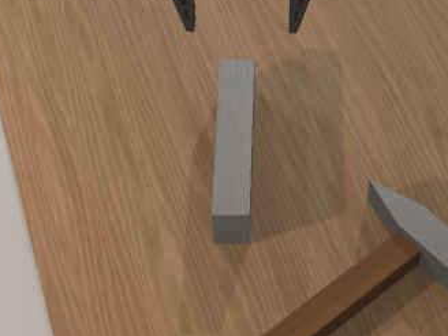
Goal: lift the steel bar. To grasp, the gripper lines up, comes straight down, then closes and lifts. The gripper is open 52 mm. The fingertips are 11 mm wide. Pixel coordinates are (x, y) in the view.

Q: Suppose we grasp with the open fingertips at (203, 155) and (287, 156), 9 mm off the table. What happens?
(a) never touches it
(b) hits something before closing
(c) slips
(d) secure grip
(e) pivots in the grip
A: d
